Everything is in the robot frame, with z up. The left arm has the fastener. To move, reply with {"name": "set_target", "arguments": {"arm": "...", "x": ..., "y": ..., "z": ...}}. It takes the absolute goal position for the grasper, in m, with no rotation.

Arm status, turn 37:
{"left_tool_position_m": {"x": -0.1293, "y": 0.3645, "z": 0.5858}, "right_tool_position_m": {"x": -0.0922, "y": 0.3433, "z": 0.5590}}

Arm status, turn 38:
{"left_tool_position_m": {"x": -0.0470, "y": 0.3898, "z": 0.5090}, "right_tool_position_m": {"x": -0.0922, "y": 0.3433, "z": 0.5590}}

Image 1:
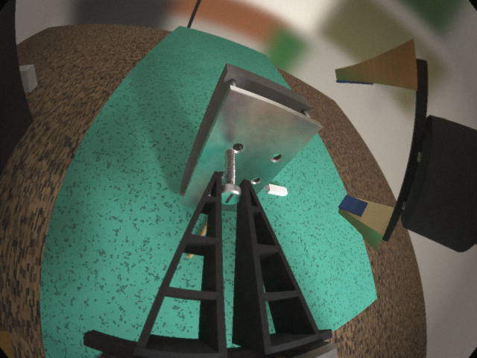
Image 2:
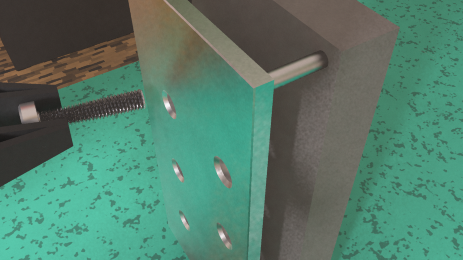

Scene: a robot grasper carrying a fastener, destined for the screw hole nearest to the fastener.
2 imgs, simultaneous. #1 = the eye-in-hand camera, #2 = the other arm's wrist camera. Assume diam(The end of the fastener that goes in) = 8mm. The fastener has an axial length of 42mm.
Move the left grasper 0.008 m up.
{"name": "set_target", "arguments": {"arm": "left", "x": -0.0470, "y": 0.3898, "z": 0.5170}}
